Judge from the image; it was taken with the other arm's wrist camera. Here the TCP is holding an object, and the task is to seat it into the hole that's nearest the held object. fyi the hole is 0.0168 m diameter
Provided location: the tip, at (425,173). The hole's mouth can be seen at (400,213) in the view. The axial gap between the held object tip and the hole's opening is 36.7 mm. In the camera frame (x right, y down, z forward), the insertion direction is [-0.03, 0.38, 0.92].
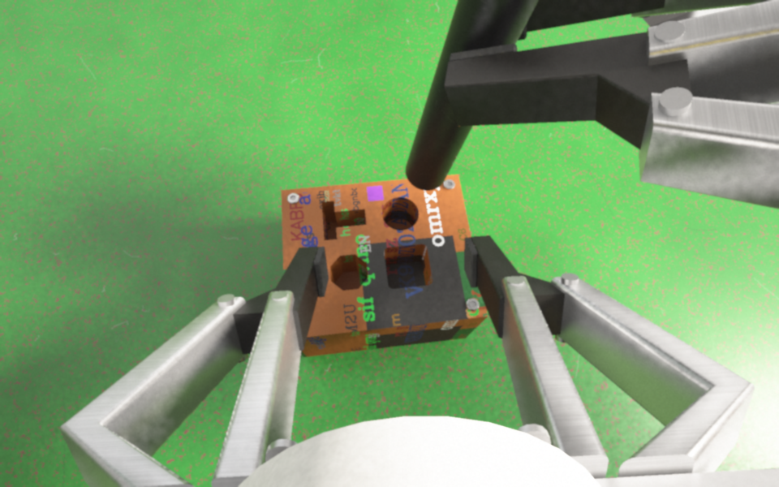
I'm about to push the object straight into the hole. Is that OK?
No. Tilt the object's upper end 6° left and 4° away from the camera, pivoting on its tip. Move the object 8 mm left. Then push it straight in.
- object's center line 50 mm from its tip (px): (461,85)
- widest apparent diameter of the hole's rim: 37 px
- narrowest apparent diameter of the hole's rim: 33 px
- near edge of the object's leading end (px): (422,188)
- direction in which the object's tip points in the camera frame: [-0.12, 0.31, 0.94]
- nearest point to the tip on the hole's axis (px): (405,169)
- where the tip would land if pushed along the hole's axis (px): (416,216)
